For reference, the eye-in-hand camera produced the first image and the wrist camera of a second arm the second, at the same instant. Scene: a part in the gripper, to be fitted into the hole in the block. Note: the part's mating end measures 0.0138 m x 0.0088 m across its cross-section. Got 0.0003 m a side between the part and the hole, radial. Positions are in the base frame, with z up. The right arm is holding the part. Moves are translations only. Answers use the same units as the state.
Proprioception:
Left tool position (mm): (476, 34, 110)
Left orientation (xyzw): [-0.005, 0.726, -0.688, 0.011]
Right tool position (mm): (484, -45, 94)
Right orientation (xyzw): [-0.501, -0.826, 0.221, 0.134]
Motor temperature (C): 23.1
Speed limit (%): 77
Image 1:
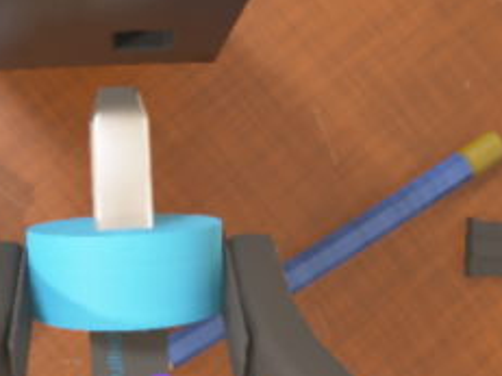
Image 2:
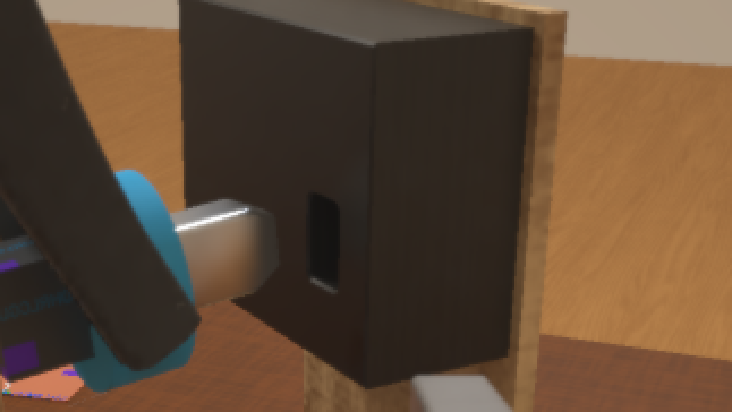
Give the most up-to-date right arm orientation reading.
[-0.501, -0.826, 0.221, 0.134]
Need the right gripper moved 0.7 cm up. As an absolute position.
(484, -45, 101)
